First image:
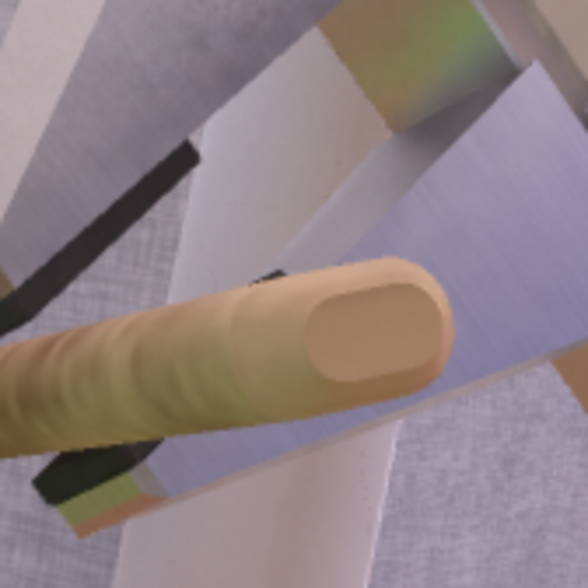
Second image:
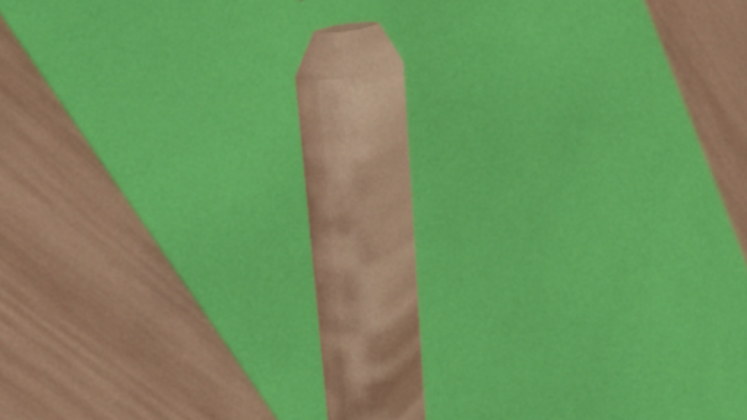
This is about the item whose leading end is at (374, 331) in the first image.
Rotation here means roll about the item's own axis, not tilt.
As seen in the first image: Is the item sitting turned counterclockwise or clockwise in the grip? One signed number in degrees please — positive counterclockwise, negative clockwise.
-26
